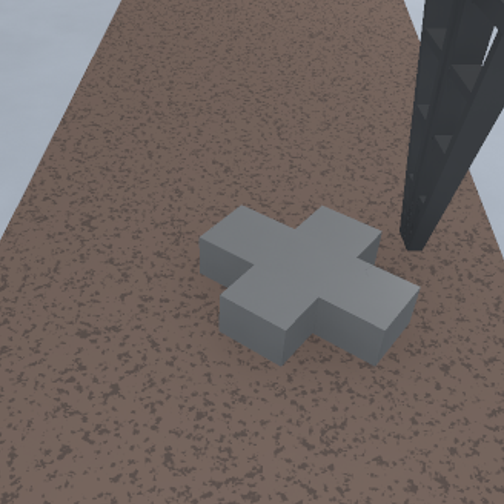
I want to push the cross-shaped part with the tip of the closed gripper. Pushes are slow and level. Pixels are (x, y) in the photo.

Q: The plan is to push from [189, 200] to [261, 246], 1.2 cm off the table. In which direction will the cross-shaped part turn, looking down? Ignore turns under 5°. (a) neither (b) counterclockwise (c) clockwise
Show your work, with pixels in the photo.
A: In the photo, it goes mostly right.
The center of mass is at [303, 279]. Projected to the push's height, it's at [304, 274].
The push's line passes through the center of mass.
Pushing right, through the center of mass, slides it with almost no turn.
Answer: a
